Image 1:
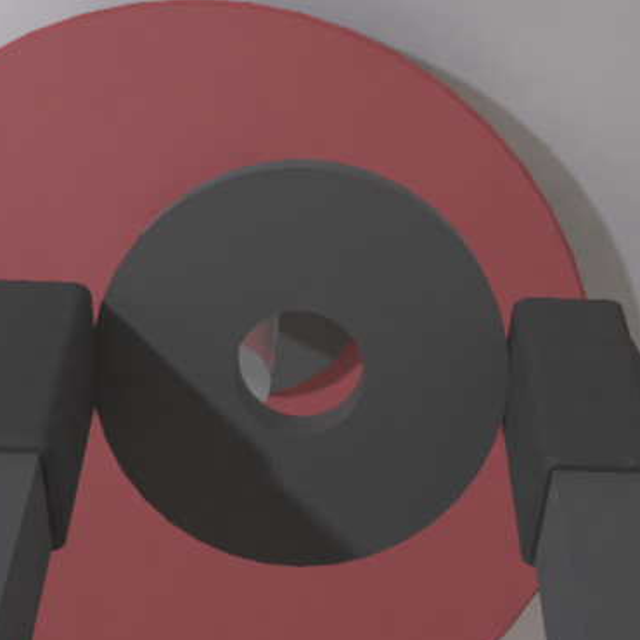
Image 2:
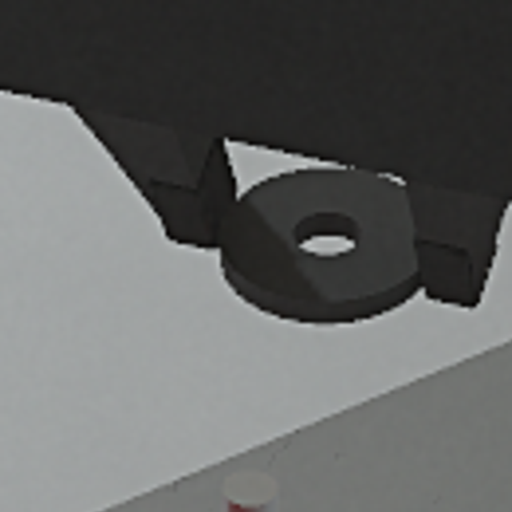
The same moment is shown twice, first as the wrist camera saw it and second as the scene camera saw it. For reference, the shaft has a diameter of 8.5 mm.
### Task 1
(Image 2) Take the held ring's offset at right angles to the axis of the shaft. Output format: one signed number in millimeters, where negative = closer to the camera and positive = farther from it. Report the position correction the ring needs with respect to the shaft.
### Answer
-9.9

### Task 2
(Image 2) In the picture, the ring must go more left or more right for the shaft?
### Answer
More left

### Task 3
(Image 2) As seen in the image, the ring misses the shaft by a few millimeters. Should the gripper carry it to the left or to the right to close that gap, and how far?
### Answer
To the left, 11.6 mm
